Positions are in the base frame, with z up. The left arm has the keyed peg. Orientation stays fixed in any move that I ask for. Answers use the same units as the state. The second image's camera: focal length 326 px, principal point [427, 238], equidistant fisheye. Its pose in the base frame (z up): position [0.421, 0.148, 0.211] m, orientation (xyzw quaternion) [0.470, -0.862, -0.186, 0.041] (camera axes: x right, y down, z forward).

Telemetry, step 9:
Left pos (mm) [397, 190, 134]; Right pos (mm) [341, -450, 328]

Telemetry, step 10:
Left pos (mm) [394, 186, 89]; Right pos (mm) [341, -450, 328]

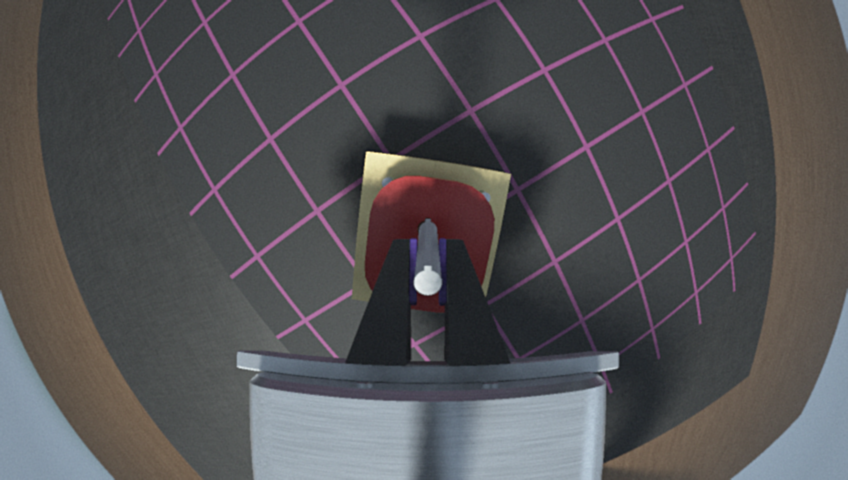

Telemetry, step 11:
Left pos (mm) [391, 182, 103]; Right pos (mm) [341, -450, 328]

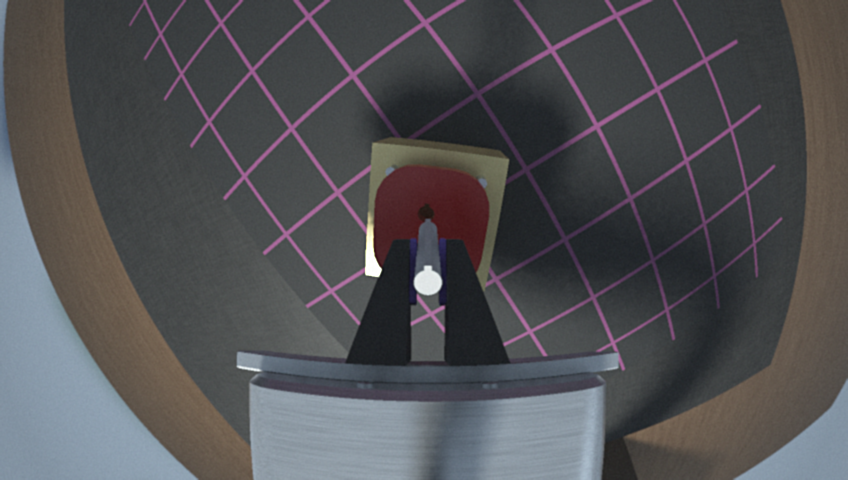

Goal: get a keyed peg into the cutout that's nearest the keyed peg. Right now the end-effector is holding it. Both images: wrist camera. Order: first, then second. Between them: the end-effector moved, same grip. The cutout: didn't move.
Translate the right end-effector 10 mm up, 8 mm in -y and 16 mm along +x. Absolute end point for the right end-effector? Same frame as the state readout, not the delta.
[357, -458, 338]

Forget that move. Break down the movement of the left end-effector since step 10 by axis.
[-3, -4, 14]
